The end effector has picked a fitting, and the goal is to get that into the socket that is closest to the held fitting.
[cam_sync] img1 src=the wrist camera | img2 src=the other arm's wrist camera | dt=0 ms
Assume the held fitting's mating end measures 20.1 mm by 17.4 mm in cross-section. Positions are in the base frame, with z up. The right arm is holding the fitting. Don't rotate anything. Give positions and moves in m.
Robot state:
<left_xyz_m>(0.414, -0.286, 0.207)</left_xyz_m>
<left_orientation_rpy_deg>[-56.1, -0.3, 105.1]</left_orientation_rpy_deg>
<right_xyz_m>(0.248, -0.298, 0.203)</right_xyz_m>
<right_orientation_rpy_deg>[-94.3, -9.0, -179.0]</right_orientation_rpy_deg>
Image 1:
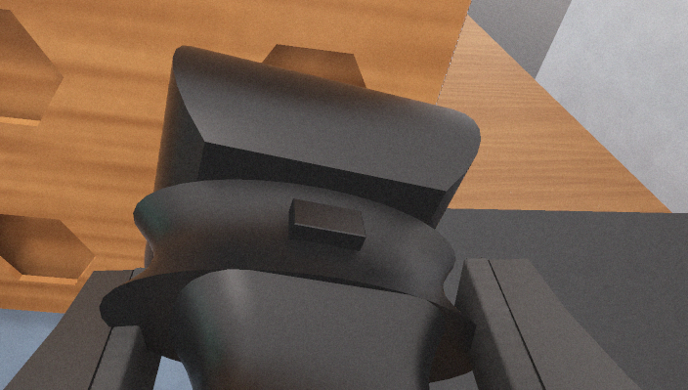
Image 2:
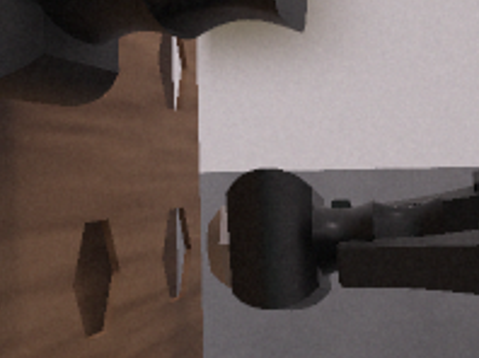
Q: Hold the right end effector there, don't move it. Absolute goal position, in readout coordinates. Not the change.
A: (0.248, -0.298, 0.203)
